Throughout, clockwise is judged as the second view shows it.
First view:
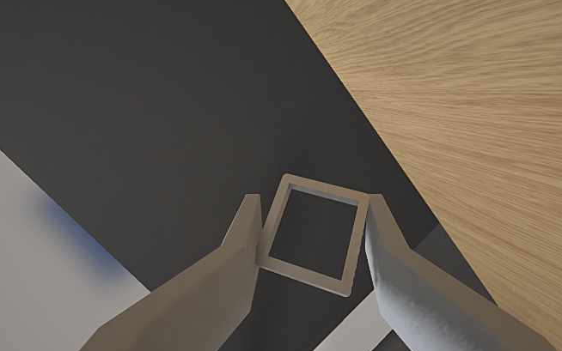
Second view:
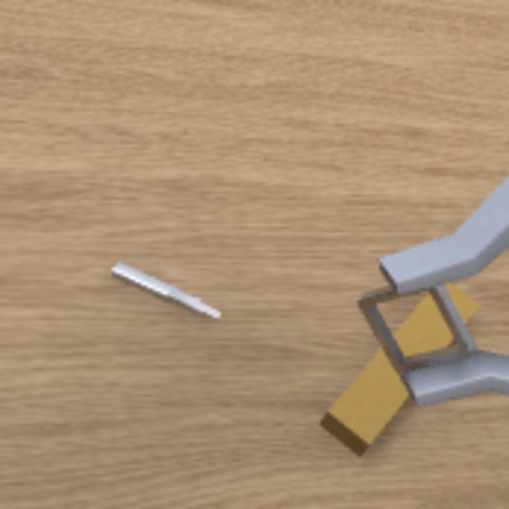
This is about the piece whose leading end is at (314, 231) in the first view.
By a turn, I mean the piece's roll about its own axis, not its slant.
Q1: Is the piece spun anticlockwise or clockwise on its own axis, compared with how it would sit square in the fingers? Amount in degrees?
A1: anticlockwise, 17.3°
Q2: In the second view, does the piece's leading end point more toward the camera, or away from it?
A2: toward
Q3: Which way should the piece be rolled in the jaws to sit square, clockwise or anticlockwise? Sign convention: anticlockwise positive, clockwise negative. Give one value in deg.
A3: -17.3
